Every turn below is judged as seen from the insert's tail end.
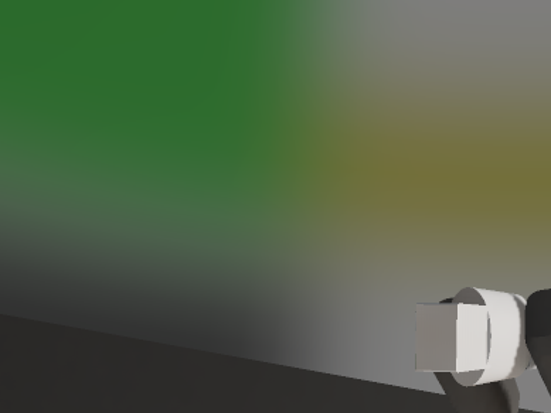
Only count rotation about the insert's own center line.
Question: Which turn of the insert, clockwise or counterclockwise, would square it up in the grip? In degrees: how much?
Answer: 6° clockwise
